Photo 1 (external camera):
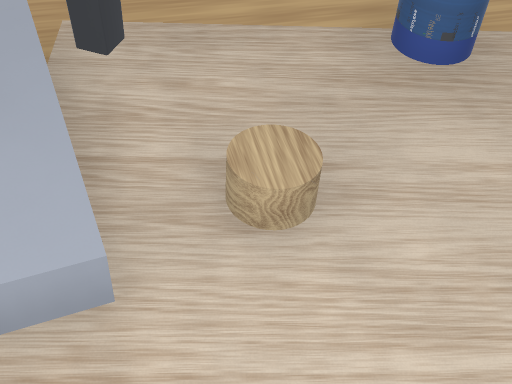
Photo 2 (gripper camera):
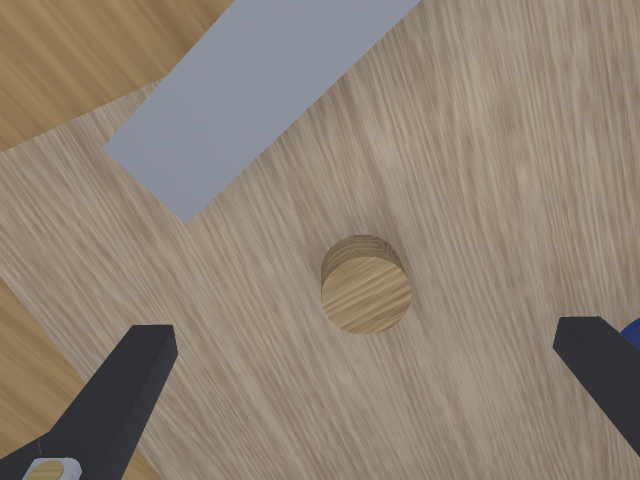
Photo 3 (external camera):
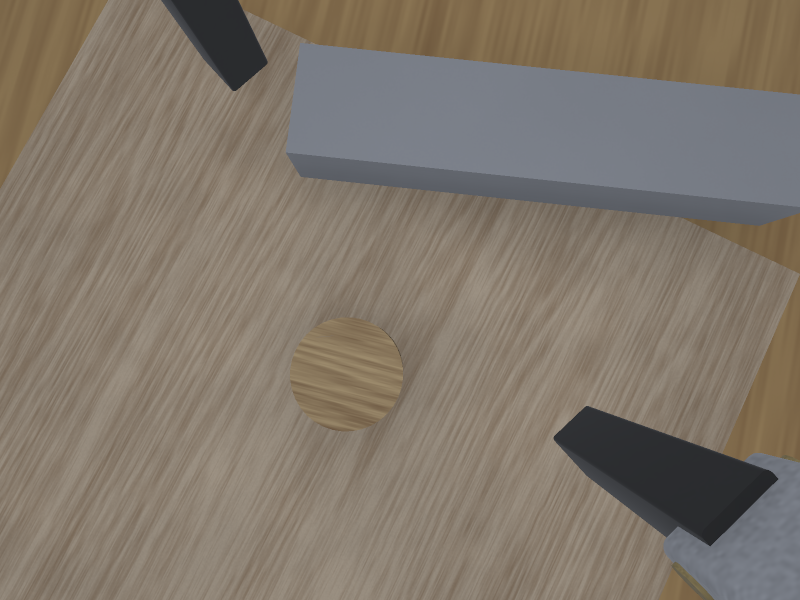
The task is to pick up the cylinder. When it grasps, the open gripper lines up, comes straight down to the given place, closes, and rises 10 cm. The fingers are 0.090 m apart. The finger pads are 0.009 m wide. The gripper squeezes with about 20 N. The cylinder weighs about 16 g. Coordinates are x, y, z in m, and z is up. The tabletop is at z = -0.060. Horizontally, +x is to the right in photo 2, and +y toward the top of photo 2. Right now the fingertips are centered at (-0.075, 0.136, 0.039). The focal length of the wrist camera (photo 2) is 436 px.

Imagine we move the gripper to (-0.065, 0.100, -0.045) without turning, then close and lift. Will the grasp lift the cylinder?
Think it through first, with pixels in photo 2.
Open fingertips: (262, 292) and (464, 288)
Their height above the table: 0.015 m
Way in: clear.
The fingers overlap it by 0.009 m from their tips.
Width at the pads: 0.038 m
Once gripped, the pads press on it head-on.
Weight: about 16 g
Center of mass: (363, 283), 0.002 m horizontally from the middle of where it's gripped
The pads can hold that.
Answer: Yes.
